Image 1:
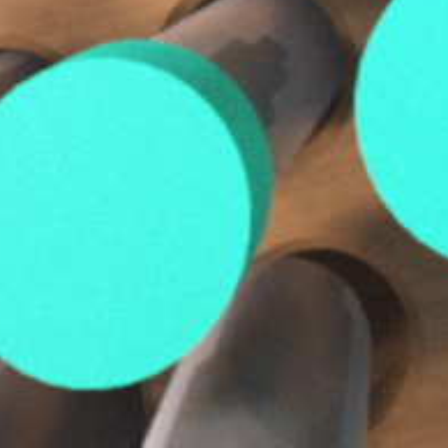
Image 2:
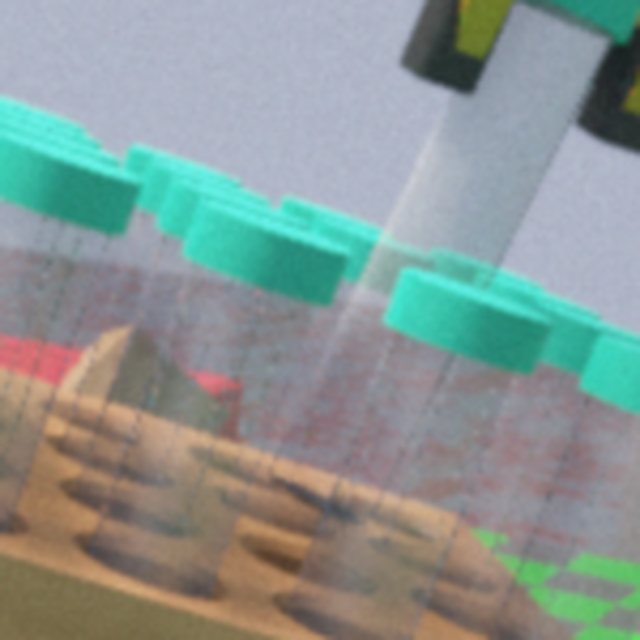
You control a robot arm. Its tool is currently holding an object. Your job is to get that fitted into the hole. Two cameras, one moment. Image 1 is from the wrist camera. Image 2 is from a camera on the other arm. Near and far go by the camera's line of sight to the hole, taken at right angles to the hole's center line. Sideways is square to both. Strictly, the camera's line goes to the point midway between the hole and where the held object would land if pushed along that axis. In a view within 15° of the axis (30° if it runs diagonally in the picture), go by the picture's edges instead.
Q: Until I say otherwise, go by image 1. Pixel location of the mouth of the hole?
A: [316, 353]

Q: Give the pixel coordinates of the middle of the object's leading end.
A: [281, 350]

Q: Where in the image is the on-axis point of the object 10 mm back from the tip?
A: [270, 396]

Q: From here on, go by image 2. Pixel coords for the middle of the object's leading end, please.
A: [316, 500]

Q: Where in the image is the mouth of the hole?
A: [306, 564]

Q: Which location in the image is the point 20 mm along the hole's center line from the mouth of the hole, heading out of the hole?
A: [351, 448]

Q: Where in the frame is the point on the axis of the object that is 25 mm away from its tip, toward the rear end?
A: [386, 360]

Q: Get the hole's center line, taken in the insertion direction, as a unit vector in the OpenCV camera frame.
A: [-0.32, 0.93, 0.19]

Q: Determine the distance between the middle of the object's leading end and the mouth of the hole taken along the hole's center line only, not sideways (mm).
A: 9.5

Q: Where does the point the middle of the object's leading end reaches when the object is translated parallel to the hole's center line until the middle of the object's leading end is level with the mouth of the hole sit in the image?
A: [296, 554]

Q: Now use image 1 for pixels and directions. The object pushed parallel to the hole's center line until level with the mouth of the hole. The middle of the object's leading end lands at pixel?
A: [298, 312]

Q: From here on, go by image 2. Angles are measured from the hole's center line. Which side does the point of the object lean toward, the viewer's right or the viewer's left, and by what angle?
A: The viewer's left, 5°

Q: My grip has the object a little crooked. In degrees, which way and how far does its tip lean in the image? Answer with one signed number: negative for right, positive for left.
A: 5°

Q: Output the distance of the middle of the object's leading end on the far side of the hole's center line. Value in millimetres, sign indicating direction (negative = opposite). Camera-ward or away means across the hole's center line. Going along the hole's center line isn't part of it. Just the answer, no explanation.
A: +4.1

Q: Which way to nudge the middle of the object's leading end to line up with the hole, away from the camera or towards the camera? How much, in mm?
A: 4.1 mm towards

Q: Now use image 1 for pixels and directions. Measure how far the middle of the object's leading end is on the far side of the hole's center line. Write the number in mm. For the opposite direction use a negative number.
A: -3.0

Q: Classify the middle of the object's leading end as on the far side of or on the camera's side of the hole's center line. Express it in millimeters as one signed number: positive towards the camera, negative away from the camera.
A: +3.0
